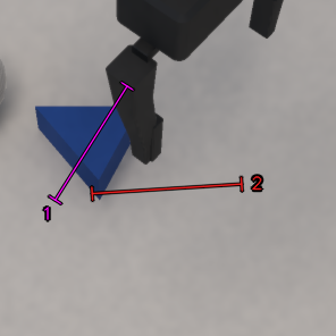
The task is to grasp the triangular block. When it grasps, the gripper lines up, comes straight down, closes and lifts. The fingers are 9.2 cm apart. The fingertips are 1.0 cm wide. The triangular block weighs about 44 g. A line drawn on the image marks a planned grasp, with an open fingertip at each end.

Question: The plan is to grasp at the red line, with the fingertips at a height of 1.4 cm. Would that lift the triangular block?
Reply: No.
